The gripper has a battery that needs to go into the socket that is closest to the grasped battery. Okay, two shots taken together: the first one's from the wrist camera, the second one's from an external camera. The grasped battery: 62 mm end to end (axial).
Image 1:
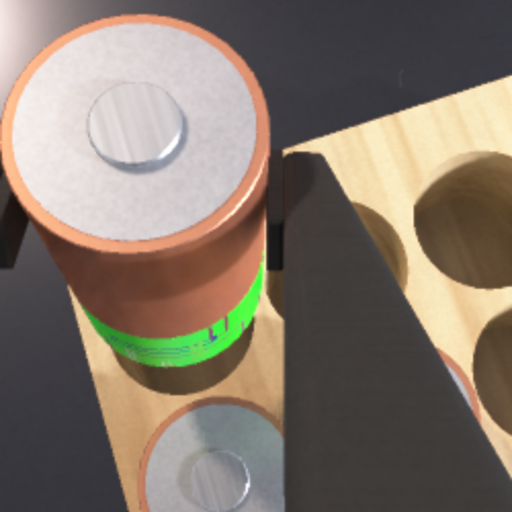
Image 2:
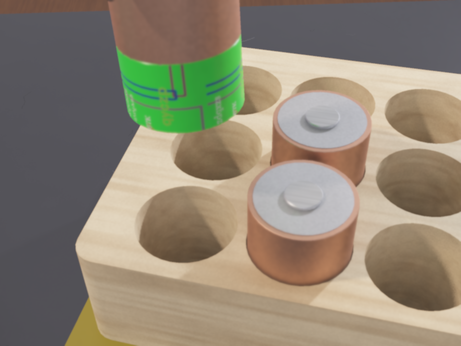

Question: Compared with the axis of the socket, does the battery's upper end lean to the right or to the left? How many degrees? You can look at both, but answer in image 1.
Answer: 3.9° right
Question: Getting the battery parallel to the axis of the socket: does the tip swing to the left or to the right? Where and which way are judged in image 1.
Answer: Right
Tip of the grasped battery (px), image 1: (172, 277)
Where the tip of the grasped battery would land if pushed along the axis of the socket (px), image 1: (201, 321)
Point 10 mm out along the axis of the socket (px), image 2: (184, 200)
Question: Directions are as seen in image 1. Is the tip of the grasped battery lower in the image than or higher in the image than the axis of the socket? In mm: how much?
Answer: 0.2 mm lower
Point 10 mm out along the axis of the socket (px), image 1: (174, 312)
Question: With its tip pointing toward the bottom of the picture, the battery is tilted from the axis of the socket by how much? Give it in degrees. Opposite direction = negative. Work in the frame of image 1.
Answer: 5.3
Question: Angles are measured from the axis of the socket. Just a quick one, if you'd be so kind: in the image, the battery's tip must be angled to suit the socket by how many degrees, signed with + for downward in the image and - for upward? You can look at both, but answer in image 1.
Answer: -5.3°
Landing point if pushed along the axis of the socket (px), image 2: (195, 213)
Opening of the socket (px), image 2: (186, 222)
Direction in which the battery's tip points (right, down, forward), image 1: [-0.04, 0.37, 0.93]
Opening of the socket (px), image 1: (180, 320)
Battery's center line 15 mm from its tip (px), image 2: (180, 53)
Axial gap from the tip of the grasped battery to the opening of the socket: 46.2 mm
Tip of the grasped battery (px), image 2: (186, 101)
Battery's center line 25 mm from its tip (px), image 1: (160, 229)
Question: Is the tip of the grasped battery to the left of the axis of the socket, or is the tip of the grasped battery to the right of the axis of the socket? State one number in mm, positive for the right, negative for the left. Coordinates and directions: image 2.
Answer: 3.2
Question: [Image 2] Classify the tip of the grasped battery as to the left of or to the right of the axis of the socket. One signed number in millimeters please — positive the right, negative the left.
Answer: 3.2
